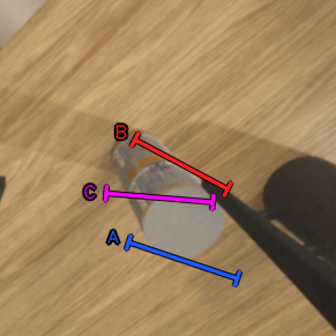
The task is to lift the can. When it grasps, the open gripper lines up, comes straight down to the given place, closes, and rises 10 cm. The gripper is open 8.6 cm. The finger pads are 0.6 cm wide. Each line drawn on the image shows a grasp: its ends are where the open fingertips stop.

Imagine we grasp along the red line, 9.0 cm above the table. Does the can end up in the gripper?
No.
